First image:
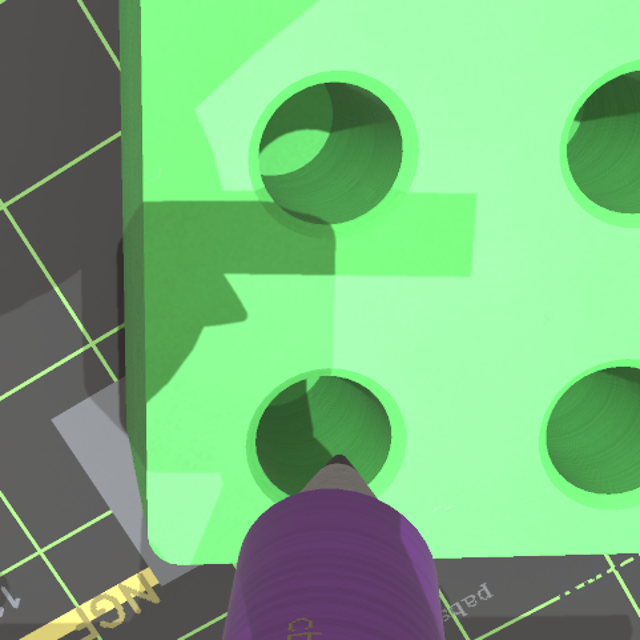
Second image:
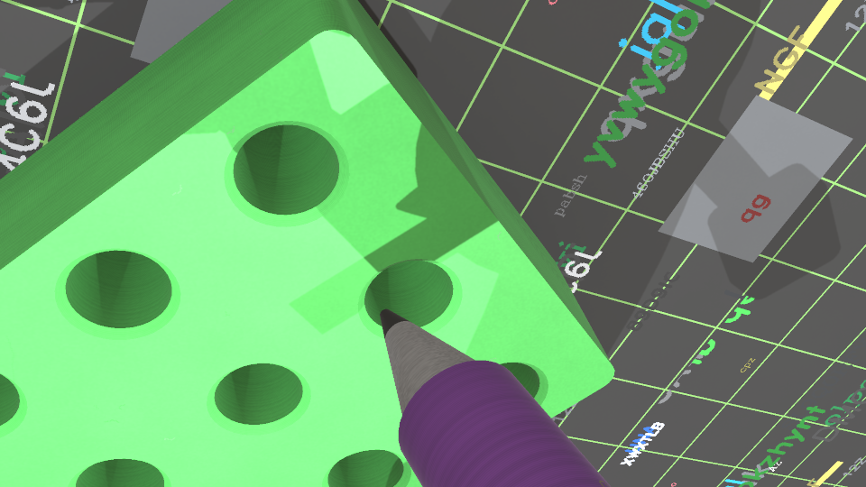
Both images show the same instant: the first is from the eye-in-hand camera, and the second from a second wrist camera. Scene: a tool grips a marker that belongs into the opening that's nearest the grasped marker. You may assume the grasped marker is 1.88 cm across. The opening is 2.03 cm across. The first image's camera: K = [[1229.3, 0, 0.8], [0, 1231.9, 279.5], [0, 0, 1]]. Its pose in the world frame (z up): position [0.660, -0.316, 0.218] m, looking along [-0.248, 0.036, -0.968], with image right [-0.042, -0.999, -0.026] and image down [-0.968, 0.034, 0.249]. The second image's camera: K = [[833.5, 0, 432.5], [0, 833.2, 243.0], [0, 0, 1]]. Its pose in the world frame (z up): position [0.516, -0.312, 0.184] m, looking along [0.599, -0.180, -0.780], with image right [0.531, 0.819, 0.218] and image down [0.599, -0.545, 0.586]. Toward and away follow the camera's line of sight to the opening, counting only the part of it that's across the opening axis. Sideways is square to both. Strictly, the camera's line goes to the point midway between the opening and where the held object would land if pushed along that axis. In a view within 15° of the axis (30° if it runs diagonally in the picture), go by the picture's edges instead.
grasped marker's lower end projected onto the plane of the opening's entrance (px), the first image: [281, 366]
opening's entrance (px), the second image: [287, 176]

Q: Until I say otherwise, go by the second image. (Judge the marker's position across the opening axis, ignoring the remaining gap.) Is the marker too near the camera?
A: No

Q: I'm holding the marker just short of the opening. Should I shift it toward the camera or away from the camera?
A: I should shift it toward the camera.
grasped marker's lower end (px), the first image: [339, 461]
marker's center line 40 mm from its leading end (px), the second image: [499, 470]
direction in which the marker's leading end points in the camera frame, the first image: [0.27, -0.25, 0.93]
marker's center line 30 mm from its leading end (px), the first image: [335, 584]
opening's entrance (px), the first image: [326, 444]
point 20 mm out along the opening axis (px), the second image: [297, 236]

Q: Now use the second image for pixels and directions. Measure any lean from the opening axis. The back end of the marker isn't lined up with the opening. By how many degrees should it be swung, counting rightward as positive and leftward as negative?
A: -12.5°

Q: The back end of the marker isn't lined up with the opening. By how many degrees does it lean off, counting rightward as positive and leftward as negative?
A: +12.5°
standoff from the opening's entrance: 36 mm
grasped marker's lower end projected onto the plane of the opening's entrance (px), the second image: [354, 197]

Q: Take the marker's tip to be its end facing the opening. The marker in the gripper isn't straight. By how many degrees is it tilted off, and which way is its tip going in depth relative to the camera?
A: 6.9°, tip away from the camera
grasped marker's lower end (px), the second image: [385, 313]

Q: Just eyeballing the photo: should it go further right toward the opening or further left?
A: It should go further left.

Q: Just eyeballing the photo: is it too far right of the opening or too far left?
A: It's too far right.
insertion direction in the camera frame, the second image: [-0.22, -0.59, 0.78]
